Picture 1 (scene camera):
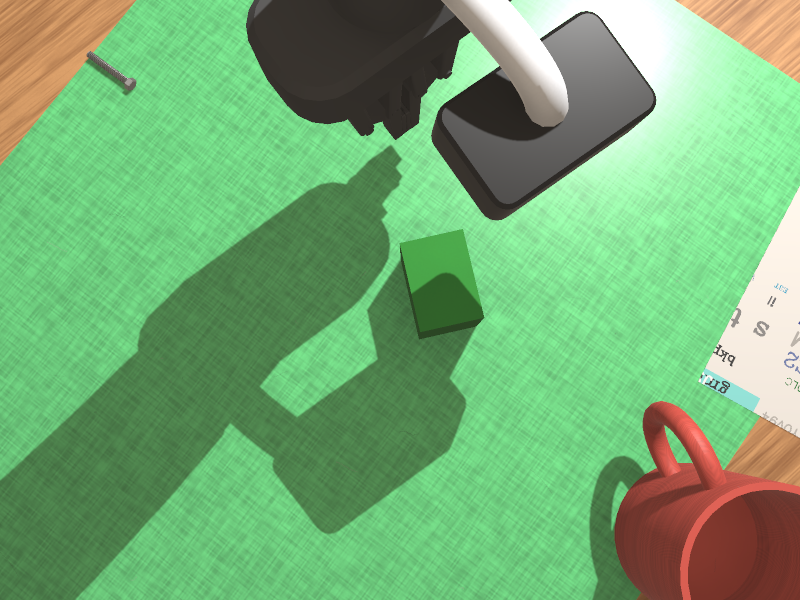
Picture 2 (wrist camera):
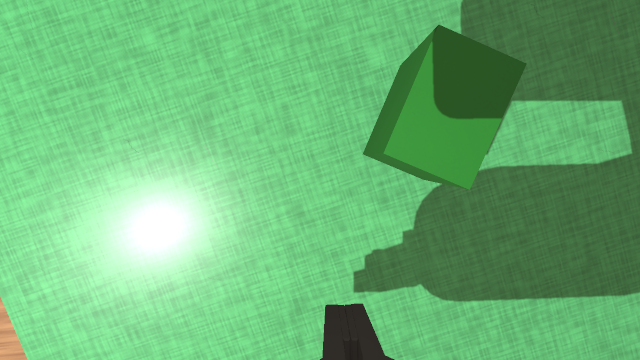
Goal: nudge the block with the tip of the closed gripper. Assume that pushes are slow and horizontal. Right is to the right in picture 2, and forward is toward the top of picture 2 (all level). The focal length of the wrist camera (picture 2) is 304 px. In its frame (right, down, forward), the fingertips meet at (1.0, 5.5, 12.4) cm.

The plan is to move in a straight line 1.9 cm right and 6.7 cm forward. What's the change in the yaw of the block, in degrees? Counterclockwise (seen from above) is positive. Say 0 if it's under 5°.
-6

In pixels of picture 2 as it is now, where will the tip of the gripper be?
(395, 149)

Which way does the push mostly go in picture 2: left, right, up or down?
up

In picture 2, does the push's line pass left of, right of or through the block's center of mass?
Left of it

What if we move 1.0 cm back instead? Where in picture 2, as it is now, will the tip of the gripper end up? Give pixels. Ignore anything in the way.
(344, 339)
